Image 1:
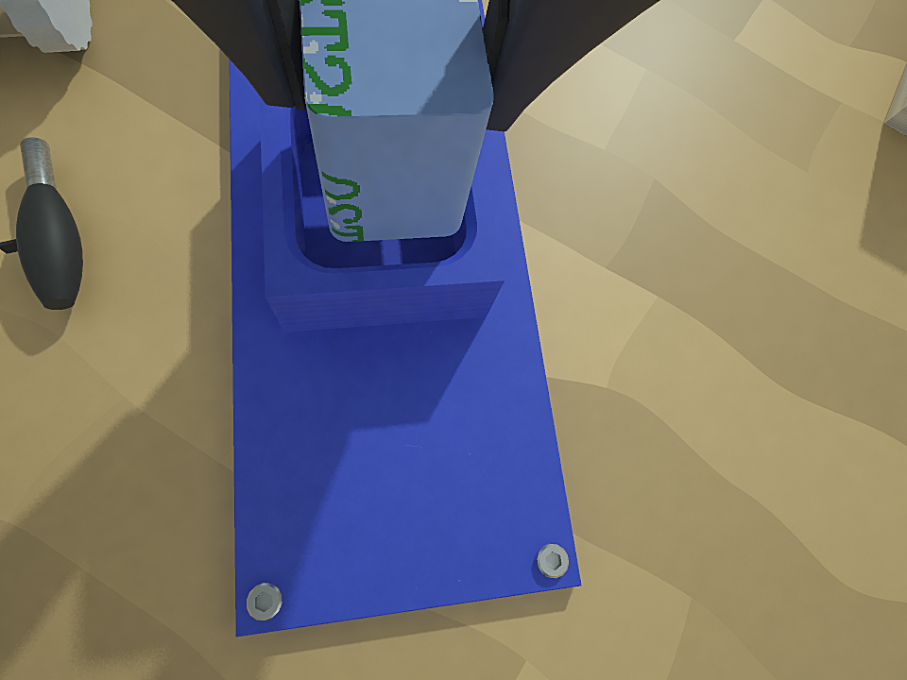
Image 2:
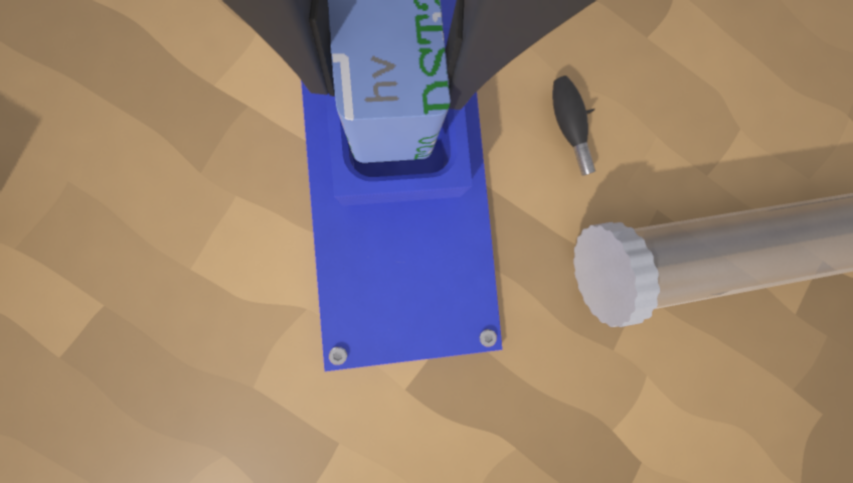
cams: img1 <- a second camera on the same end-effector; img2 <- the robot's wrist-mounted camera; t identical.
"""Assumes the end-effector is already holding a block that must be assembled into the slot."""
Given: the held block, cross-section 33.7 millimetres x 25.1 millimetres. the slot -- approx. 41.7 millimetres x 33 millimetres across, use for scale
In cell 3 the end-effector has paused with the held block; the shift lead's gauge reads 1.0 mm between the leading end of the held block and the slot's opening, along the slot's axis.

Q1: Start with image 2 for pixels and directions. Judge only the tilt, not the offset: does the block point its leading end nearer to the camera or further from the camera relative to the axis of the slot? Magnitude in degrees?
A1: 0°

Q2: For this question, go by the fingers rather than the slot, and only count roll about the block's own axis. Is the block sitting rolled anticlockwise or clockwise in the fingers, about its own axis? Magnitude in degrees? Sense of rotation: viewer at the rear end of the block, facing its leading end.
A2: Anticlockwise, 9°

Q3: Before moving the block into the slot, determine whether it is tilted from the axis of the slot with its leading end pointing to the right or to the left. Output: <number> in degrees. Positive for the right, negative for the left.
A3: 0
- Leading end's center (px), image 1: x=389, y=162
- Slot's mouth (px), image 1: x=376, y=164
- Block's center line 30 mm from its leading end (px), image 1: x=391, y=41
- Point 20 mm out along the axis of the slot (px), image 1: x=375, y=93
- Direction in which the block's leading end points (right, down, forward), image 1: [-0.11, 0.29, 0.95]
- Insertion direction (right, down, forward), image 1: [-0.11, 0.29, 0.95]
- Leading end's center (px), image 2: x=389, y=108
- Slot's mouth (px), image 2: x=397, y=109
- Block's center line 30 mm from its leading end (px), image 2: x=388, y=54
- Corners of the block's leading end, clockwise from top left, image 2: x=344, y=57, x=423, y=55, x=433, y=158, x=353, y=163
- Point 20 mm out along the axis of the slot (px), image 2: x=398, y=78
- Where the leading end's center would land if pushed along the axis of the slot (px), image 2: x=389, y=109
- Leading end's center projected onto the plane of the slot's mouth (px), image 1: x=389, y=165
